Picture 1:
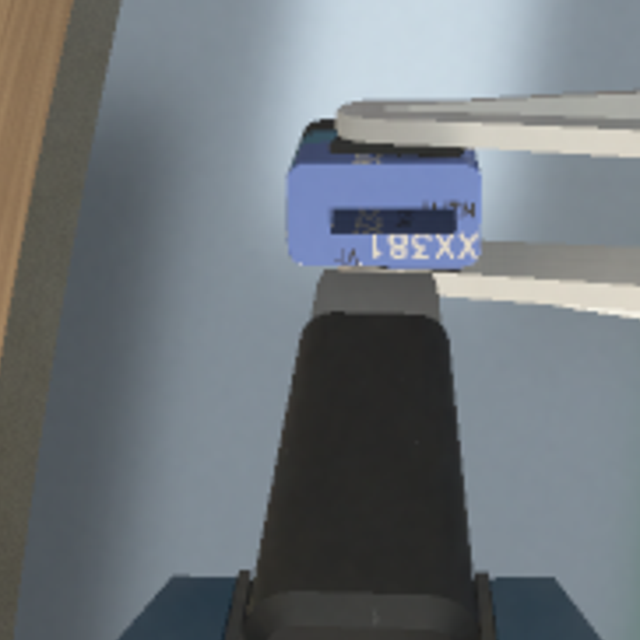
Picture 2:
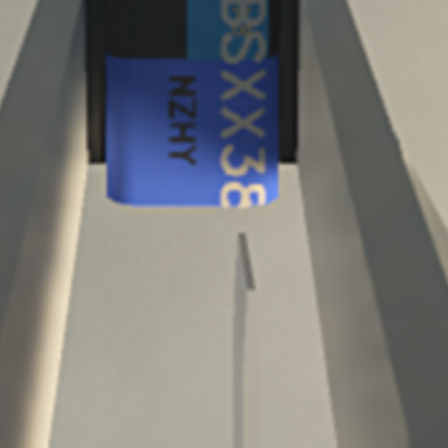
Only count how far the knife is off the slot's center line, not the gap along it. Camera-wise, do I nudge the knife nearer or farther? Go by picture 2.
nearer
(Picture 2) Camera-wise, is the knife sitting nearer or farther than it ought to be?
farther
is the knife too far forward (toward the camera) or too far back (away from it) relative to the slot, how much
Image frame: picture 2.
too far back, 2.3 mm
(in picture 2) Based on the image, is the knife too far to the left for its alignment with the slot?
No
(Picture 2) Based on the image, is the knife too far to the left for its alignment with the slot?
No
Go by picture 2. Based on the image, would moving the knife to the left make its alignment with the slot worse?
No
